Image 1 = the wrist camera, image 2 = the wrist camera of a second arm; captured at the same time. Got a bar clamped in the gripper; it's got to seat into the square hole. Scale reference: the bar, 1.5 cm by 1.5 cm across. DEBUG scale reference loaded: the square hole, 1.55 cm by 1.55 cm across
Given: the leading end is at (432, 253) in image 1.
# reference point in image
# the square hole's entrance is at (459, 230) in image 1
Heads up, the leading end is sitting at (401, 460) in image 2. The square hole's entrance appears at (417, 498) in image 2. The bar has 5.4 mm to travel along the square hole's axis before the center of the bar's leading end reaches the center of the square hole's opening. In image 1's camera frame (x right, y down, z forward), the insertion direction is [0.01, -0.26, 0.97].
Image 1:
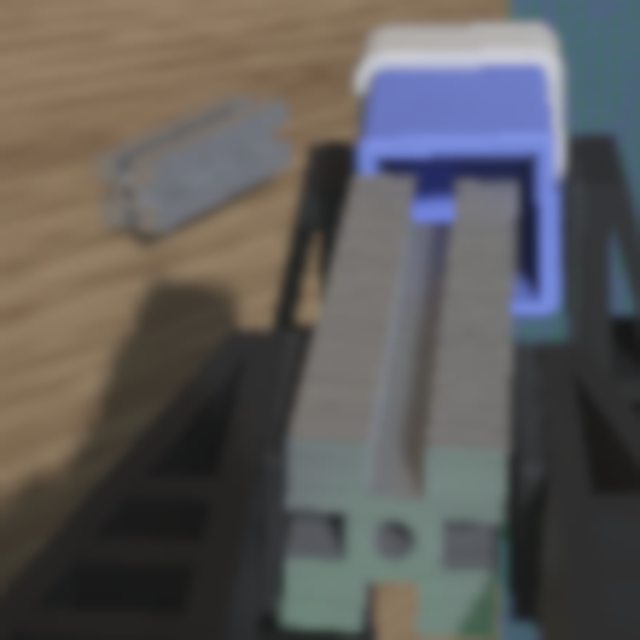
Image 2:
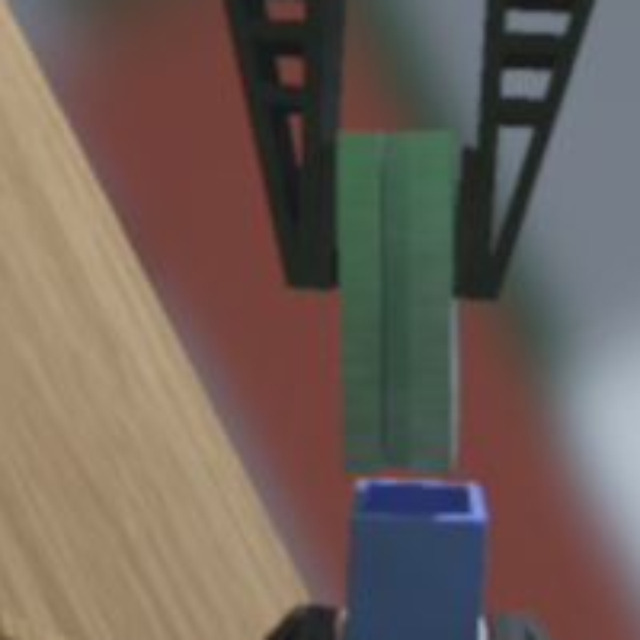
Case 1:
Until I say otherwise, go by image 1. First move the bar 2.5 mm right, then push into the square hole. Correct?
No. Swing the bar's back end 2° right, pivoting on its leading end. Turn it 5° counterclockwise, as seen from its back end. Then make that move, and slide it straight in.
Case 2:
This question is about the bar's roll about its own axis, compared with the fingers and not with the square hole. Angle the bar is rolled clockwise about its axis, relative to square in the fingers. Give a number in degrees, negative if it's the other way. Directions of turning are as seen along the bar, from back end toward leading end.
0
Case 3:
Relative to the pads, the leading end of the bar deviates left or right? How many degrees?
3° right
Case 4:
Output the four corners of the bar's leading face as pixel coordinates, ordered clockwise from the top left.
(355, 173), (517, 184), (507, 331), (349, 320)
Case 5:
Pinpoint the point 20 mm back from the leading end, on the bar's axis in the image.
(418, 359)
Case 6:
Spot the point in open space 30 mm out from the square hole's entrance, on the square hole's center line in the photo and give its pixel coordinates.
(456, 384)
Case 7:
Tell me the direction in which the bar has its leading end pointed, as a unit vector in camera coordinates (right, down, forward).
[0.04, -0.27, 0.96]
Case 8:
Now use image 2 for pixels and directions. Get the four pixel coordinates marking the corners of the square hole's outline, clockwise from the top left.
(366, 481), (468, 485), (473, 515), (360, 511)
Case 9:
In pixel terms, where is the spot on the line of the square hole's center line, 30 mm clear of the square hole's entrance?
(425, 290)
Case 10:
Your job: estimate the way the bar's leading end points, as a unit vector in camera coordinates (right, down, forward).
[-0.01, 0.98, 0.18]
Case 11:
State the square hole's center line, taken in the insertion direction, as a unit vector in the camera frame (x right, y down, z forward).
[-0.04, 0.99, 0.17]
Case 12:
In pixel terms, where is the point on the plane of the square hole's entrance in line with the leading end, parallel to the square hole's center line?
(400, 497)
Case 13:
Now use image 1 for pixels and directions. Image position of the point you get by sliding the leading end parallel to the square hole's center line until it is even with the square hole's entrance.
(433, 229)
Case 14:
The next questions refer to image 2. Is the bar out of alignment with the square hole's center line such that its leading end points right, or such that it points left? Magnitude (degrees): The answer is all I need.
2° right
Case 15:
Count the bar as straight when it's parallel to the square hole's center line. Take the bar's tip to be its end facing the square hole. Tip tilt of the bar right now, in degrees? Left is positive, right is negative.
-2°
